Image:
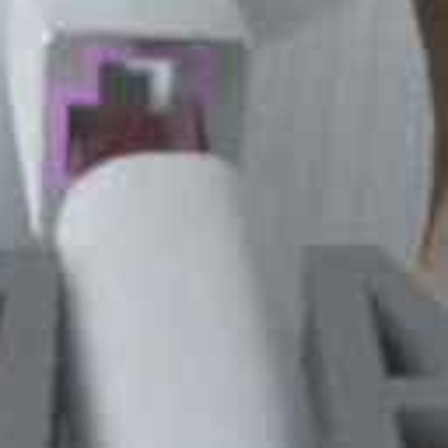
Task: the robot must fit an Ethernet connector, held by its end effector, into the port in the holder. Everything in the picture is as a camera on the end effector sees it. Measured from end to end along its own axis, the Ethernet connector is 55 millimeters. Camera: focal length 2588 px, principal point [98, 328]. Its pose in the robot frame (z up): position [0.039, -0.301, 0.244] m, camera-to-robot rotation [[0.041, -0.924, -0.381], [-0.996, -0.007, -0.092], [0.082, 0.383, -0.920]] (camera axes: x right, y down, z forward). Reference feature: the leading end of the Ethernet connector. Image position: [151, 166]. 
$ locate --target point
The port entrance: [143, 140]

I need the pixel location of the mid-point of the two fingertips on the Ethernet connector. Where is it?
[183, 320]
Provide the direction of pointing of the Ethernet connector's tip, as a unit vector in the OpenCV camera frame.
[-0.04, -0.48, 0.88]
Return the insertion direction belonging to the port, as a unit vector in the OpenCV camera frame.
[-0.08, -0.38, 0.92]
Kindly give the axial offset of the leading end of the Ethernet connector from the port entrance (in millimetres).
6 mm
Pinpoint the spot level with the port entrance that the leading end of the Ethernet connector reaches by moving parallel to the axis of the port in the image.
[143, 140]
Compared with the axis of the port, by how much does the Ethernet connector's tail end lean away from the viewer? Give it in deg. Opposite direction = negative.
5
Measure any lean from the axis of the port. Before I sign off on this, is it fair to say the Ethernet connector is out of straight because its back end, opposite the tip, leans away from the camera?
Yes
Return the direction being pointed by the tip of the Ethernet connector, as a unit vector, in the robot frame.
[0.10, -0.04, -0.99]
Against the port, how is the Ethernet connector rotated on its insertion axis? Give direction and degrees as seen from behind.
Anticlockwise 4°
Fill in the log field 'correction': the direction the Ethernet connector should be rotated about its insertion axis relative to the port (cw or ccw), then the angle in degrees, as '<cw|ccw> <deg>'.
cw 4
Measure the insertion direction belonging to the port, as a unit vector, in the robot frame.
[0.00, 0.00, -1.00]
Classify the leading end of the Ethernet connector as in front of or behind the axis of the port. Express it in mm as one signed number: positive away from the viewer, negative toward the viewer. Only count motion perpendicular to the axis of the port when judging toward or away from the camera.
0
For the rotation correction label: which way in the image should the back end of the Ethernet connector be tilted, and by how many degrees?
Right, 4°
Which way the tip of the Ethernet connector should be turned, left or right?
It should be turned to the left.
